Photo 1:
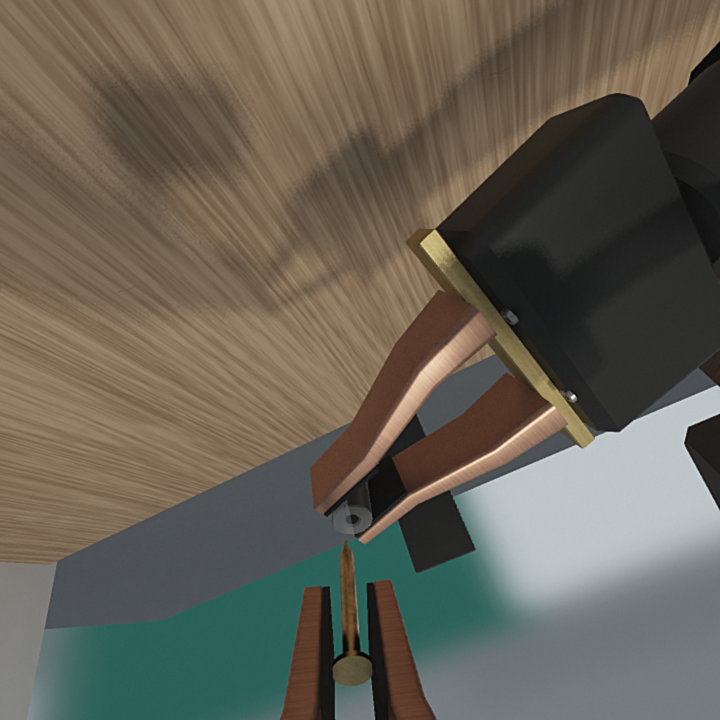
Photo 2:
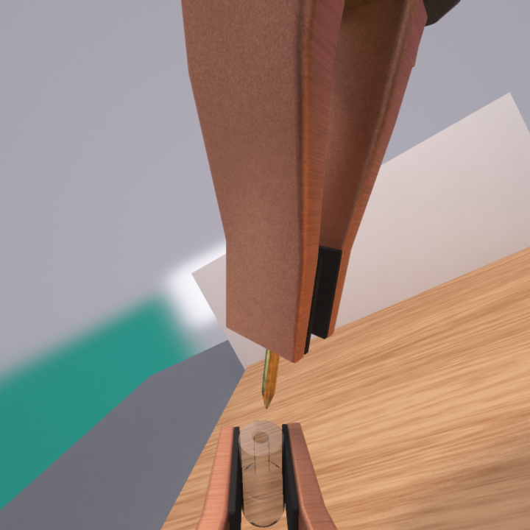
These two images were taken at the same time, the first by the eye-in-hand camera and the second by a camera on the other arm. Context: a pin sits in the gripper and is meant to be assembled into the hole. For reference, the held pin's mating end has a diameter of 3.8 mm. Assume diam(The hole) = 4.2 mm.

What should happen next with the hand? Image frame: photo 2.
Tilt the pin's rear end 7° left and 6° farther from the camera, pivoting on its tip. Move the pin 2 mm left and 2 mm closer to the camera. Then push it straight in.

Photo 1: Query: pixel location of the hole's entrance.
(352, 520)

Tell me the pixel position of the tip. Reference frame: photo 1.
(345, 540)

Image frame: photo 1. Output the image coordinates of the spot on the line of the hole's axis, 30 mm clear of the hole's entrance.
(360, 626)

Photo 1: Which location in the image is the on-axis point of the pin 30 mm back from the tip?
(351, 647)

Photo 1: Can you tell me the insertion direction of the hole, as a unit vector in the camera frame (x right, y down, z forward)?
[-0.08, -0.43, 0.90]

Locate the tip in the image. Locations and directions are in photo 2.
(266, 408)

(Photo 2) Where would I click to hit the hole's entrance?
(261, 435)

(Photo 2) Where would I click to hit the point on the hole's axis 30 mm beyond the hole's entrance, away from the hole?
(257, 333)

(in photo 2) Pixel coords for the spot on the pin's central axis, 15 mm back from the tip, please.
(271, 361)

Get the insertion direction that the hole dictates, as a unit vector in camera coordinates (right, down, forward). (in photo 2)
[0.03, 0.98, 0.17]

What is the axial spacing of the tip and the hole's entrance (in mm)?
7 mm

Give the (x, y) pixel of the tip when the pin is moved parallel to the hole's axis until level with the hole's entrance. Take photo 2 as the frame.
(267, 430)

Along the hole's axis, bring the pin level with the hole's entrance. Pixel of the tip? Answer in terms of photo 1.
(344, 520)

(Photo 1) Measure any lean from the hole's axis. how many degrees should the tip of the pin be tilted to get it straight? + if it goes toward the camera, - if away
+9°
